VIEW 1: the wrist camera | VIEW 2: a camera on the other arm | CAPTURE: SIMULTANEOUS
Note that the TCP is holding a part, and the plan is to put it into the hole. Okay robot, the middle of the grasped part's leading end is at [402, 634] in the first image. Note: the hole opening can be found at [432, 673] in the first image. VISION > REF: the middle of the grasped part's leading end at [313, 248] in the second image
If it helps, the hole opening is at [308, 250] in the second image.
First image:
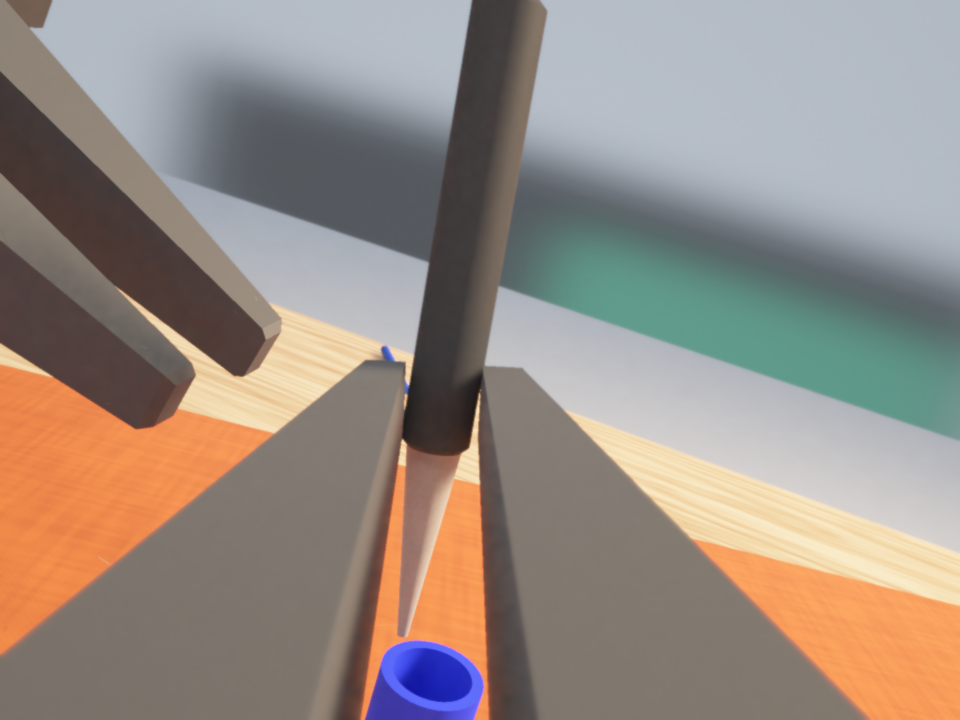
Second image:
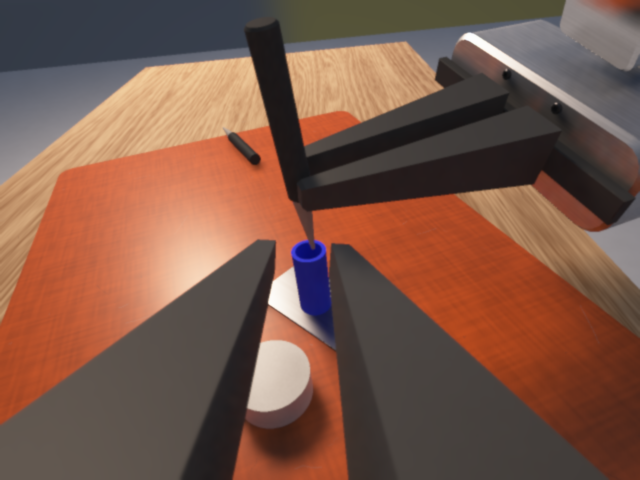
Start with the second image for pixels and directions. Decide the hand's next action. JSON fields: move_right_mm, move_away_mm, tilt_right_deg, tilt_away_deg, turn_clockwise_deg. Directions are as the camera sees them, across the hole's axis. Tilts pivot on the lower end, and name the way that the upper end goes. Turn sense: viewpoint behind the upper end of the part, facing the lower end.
{"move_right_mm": -2.6, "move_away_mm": 6.9, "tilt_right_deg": 4, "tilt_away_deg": 7, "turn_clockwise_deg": 0}
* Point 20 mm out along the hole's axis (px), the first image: [462, 577]
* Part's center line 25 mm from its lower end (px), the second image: [304, 211]
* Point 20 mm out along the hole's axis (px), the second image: [304, 220]
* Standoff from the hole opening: 0.007 m
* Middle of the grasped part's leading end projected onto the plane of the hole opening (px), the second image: [314, 258]
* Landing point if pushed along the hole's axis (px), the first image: [392, 667]
